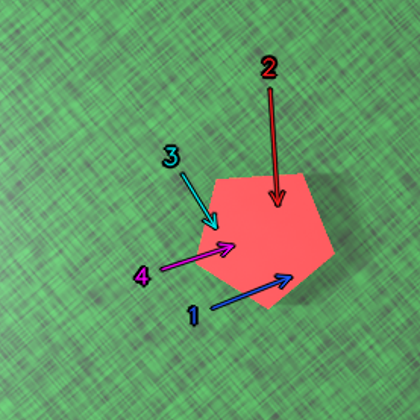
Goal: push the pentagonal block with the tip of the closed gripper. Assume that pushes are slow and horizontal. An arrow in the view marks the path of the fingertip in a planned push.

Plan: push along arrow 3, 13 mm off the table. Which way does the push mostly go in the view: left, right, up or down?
down

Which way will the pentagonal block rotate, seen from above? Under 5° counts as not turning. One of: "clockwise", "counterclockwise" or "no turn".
counterclockwise
